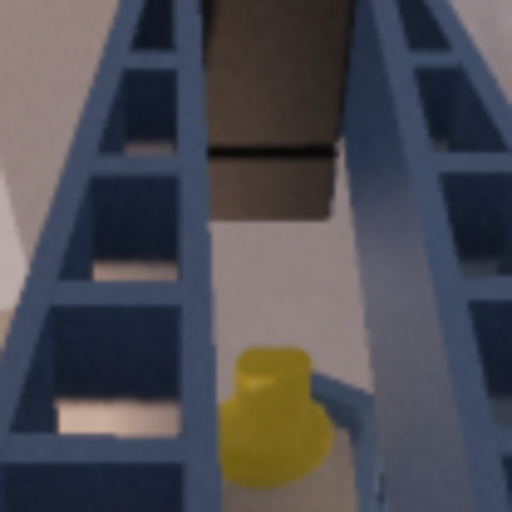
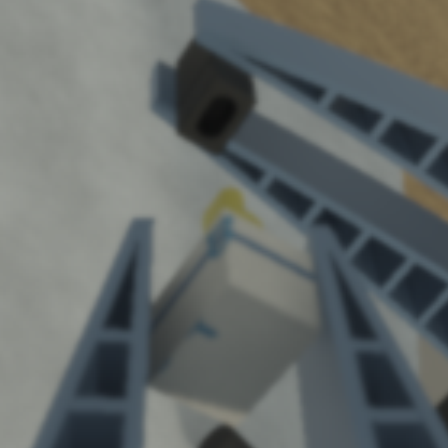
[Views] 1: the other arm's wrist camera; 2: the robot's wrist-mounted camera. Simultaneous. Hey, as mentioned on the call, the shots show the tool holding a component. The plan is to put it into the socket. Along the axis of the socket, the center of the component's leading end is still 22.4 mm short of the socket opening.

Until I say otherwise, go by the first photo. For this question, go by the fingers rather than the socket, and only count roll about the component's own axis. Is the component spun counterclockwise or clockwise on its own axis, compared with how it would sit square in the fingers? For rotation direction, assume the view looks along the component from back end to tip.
clockwise
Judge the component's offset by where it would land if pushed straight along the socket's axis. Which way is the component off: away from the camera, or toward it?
toward
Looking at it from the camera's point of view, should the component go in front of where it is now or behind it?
behind
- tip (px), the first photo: [274, 361]
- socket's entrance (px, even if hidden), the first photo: [259, 189]
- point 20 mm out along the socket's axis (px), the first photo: [249, 332]
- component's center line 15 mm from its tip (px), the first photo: [265, 447]
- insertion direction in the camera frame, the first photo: [0.00, -0.79, -0.62]
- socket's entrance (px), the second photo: [216, 118]
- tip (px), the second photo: [223, 207]
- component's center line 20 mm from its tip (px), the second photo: [228, 292]
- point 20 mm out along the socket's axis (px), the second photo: [221, 180]
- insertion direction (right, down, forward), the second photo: [0.05, -0.59, 0.80]
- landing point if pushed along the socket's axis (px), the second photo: [217, 135]
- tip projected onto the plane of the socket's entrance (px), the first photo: [289, 204]
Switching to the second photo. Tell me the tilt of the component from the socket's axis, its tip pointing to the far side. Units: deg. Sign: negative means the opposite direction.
0
